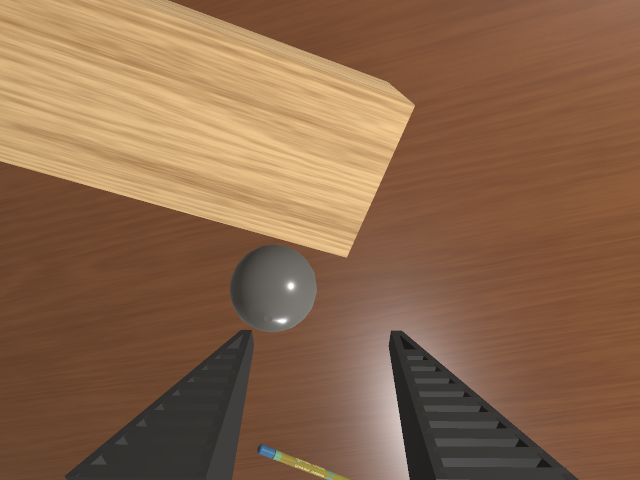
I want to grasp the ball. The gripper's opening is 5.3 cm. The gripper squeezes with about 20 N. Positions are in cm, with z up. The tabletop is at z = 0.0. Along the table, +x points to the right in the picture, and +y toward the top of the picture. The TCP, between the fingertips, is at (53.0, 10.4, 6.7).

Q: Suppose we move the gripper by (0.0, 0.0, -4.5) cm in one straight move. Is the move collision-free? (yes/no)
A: no
